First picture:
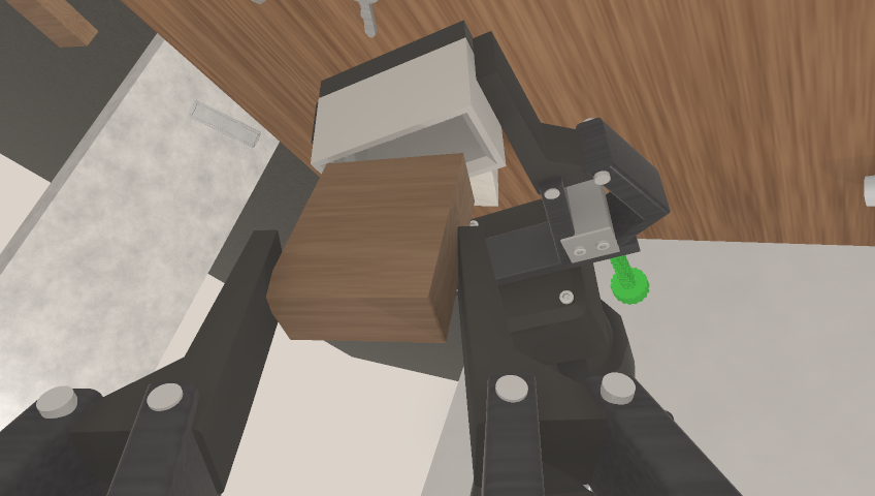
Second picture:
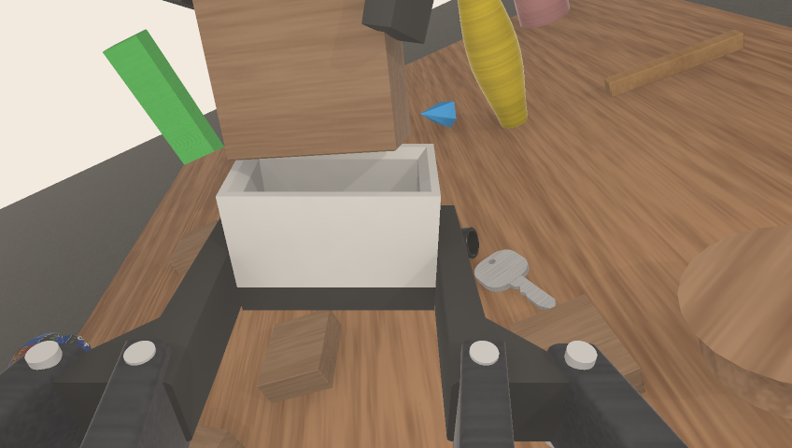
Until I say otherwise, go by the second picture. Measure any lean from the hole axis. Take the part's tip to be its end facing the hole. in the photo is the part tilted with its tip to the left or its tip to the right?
right

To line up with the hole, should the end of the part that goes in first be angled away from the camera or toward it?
away

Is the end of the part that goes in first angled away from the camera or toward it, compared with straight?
toward

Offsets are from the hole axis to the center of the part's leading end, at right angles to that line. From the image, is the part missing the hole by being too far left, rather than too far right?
Yes
